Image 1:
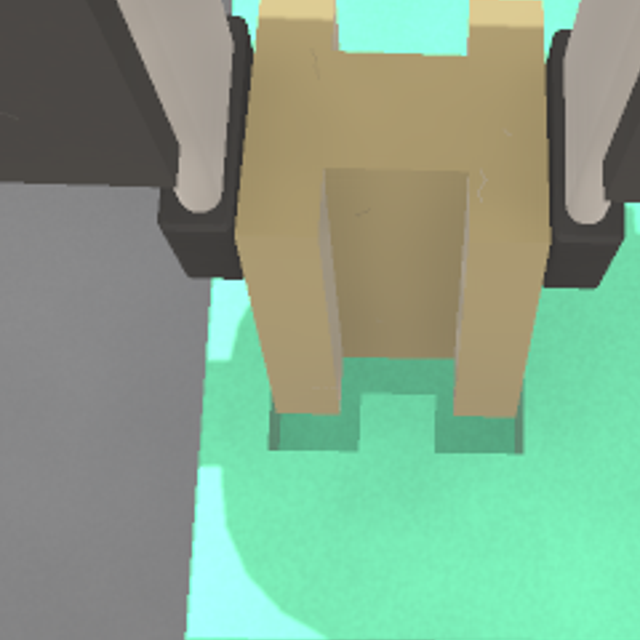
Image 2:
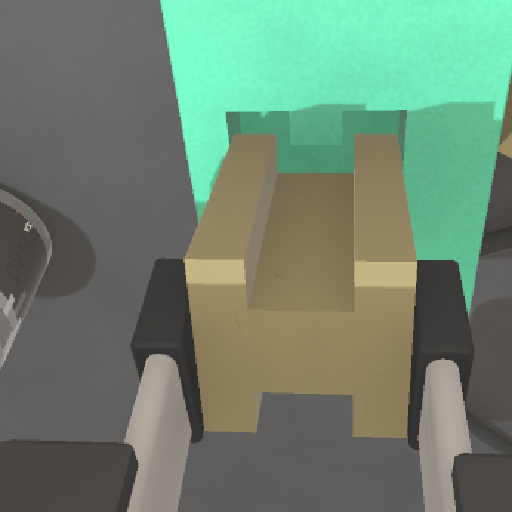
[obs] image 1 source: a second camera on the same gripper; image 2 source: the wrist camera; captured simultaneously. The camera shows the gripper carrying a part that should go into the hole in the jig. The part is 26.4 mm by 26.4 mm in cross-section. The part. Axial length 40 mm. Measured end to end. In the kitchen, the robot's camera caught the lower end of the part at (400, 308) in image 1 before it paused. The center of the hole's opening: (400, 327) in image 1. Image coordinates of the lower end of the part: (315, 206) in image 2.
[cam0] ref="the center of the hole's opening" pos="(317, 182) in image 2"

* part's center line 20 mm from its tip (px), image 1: (399, 221)
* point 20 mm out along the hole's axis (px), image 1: (400, 286)
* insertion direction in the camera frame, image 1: [-0.08, 0.28, 0.96]
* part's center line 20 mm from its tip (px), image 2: (309, 268)
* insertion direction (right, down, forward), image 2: [0.07, -0.65, 0.76]
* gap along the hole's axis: 7.4 mm
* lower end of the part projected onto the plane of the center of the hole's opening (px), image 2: (317, 180)
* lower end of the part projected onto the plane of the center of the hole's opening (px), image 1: (400, 322)
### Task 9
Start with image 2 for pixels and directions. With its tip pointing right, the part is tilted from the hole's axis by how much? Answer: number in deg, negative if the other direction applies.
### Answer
+1
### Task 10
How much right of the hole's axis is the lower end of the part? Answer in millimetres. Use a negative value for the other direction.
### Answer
0.0
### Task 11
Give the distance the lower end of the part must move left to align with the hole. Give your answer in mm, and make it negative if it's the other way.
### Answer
0.0
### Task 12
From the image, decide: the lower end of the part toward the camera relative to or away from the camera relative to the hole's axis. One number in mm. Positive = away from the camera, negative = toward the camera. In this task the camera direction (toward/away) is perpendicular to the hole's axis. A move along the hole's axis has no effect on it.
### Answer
-0.6
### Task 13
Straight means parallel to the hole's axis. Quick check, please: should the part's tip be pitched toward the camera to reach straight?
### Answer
Yes
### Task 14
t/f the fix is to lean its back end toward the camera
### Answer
false
